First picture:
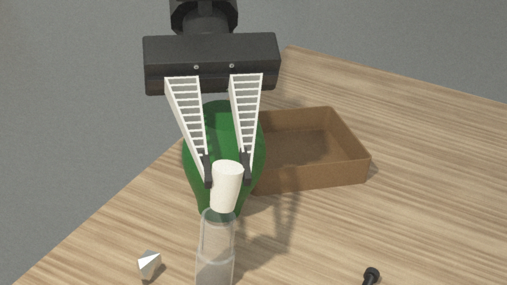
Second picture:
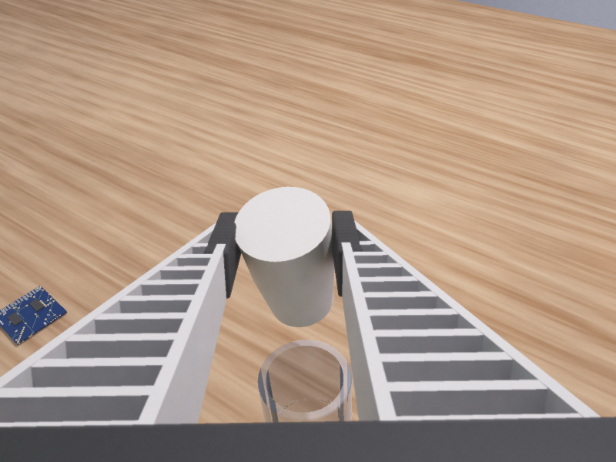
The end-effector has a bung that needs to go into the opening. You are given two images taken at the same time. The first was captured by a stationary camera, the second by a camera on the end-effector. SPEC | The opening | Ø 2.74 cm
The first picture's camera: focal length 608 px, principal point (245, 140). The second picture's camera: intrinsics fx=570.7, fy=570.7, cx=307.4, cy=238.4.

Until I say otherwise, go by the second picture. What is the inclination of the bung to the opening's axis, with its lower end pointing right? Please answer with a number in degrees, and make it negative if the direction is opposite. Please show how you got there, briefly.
Lower end at (301, 299)
30 mm back along its center line: (287, 244)
If it were straight, that would be at (296, 234)
The difference has a component of 9.5 px left
At about 3.29 px/mm, that's 9.5 / 3.29 = 2.9 mm
Its upper end leans asin(2.9 / 30) = 6° that way, so its lower end points right
=> 6
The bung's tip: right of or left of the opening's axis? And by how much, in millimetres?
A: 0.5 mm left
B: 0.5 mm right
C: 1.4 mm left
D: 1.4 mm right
D
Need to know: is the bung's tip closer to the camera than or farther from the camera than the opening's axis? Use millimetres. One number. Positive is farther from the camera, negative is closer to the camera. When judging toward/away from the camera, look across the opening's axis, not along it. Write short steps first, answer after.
The second picture: lower end at (301, 299), opening at (304, 377)
The first picture: lower end at (222, 206), opening at (218, 216)
Let g be the gap along the axis, d the offset away from the second picture's camera, and s the offset to the right in the second picture
s ≈ 1.4 mm
In the second picture it looks 25.9 mm out along the axis: 0.55 g + 0.83 d = 25.9
In the first picture it looks 9.1 mm out along the axis: 0.76 g - 0.63 d - 0.16 s = 9.1
Solving: g = 24.6 mm, d = 14.9 mm
=> 14.9
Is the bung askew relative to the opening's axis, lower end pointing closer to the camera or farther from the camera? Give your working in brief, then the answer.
If it were straight, the bung would be seen about 41° from end-on
It's seen about 34° from end-on
Its upper end leans 41 - 34 = 7° closer to the camera, so its lower end points farther from the camera
=> farther
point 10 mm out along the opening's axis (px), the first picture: (219, 208)
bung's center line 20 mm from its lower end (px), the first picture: (225, 187)
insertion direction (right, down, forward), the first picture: [-0.09, 0.84, 0.54]
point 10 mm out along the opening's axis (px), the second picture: (303, 360)
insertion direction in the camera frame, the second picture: [0.05, 0.73, 0.68]
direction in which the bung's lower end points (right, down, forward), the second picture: [0.13, 0.63, 0.77]
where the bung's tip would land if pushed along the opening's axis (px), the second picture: (305, 342)
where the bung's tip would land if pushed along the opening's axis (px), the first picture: (220, 227)
